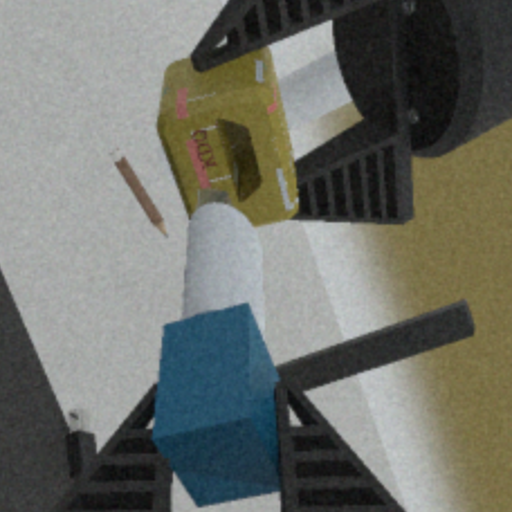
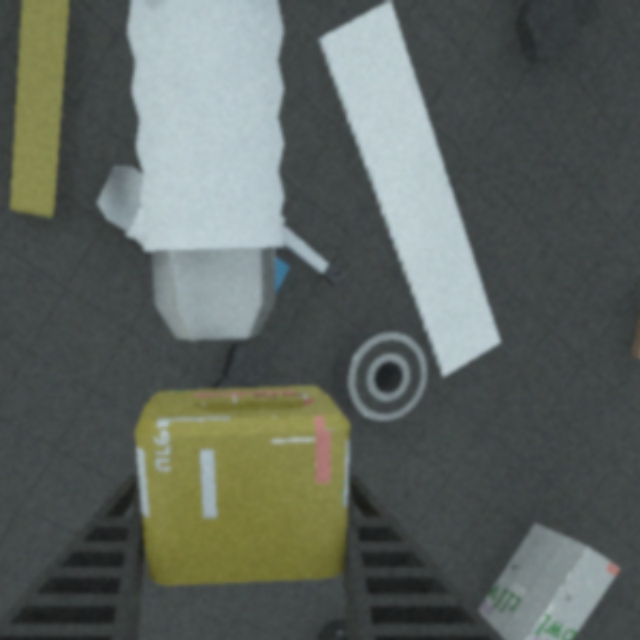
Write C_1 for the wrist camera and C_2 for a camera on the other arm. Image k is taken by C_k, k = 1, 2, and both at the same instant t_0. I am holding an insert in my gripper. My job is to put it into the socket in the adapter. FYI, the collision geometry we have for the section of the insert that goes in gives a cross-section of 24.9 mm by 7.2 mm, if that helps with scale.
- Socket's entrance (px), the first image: (241, 159)
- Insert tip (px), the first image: (225, 212)
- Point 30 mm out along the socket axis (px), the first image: (242, 219)
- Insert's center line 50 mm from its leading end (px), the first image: (224, 331)
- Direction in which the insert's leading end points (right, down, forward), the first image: [-0.01, -0.75, 0.66]
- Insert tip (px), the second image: (217, 337)
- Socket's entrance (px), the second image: (255, 405)
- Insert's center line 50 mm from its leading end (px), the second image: (206, 50)
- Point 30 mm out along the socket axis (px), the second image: (252, 248)
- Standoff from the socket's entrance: 13.1 mm
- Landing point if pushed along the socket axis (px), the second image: (220, 400)
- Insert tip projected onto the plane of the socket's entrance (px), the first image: (226, 187)
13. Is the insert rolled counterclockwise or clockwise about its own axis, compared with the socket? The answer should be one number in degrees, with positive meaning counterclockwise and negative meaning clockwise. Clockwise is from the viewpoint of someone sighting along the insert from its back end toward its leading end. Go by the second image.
4
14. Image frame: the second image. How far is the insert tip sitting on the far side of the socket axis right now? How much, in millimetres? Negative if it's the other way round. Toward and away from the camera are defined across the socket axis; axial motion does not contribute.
6.2
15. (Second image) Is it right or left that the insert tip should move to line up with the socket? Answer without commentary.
Right
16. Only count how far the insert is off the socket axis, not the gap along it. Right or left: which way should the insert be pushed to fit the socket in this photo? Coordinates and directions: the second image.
It should be pushed to the right.
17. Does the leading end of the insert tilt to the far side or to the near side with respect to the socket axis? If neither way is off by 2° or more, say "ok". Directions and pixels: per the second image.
ok
